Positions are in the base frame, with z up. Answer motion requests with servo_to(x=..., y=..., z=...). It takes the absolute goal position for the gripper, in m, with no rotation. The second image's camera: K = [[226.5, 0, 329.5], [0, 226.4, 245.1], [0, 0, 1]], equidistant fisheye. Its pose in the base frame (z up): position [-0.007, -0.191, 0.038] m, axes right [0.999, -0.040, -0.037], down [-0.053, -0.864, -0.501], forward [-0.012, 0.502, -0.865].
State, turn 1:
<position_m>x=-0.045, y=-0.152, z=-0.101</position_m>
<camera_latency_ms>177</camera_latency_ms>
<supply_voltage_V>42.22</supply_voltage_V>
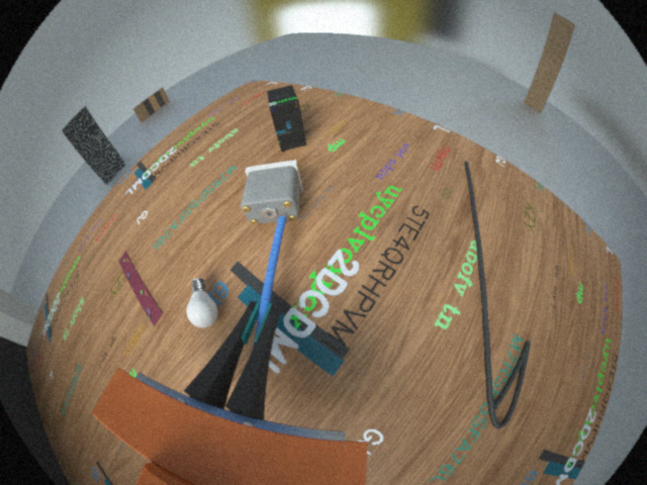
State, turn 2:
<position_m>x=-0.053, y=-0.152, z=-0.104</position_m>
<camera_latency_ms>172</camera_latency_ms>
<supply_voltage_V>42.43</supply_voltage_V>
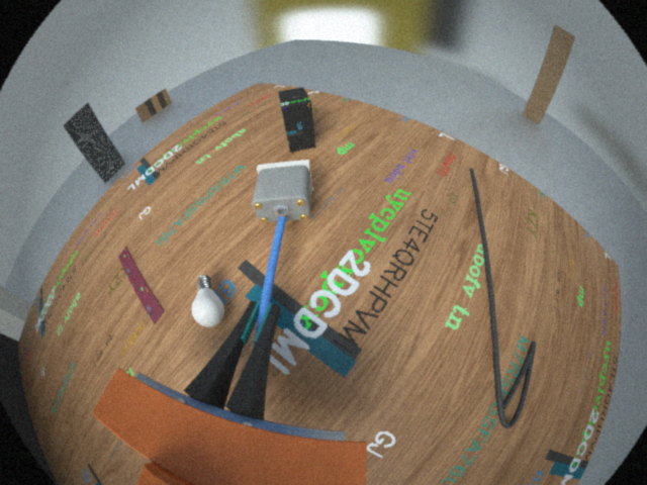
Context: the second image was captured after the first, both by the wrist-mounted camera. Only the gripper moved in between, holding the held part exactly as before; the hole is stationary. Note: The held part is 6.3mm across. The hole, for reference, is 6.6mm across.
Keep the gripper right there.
servo_to(x=-0.053, y=-0.152, z=-0.104)

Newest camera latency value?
172 ms

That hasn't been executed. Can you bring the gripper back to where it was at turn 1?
servo_to(x=-0.045, y=-0.152, z=-0.101)
